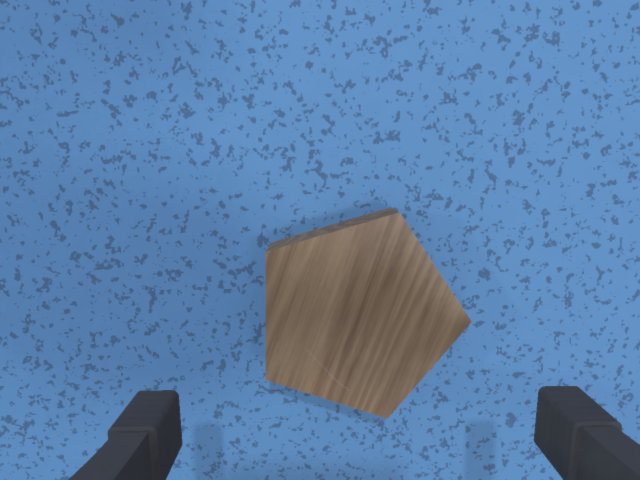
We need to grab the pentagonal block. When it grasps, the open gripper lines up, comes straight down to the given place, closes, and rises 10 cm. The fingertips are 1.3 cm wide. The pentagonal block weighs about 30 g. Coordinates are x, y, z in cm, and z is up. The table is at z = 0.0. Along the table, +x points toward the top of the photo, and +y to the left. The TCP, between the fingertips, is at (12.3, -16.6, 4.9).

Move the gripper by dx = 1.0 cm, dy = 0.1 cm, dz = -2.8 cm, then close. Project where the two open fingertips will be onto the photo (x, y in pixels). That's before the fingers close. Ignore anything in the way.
(204, 334) and (489, 331)

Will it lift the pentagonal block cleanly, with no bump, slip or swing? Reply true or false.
false

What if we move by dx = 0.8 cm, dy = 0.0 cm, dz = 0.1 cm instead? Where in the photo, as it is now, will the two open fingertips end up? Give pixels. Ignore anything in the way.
(178, 390) and (539, 386)

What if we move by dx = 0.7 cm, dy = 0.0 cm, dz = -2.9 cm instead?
(209, 343) and (490, 341)

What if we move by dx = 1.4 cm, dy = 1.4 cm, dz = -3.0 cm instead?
(165, 322) and (447, 319)
